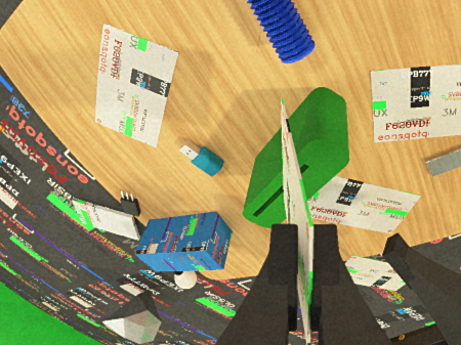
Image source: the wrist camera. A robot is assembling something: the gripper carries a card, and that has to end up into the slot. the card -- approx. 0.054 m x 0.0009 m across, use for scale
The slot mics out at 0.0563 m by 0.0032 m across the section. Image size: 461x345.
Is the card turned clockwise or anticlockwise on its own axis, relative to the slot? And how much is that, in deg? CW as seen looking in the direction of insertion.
34° anticlockwise

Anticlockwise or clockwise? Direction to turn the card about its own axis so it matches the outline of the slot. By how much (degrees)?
34° clockwise
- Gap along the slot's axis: 8 mm
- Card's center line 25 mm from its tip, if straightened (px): [276, 191]
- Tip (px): [283, 152]
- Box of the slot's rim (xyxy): [252, 163, 309, 217]
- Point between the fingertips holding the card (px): [303, 240]
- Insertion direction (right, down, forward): [0.06, -0.63, 0.78]
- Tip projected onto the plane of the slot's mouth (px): [284, 141]
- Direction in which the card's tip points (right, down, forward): [-0.13, -0.42, 0.90]

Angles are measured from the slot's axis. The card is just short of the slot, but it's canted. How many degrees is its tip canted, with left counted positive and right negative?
+9°

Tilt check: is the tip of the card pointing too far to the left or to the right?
left

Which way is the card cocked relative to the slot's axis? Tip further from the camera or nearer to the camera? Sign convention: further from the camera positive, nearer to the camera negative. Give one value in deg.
15

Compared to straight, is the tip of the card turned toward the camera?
No
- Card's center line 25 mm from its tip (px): [288, 180]
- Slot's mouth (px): [278, 193]

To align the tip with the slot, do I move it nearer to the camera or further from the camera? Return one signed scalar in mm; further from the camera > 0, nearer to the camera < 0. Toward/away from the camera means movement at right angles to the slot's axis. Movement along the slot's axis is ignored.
39

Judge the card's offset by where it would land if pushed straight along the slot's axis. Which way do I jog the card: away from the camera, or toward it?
away
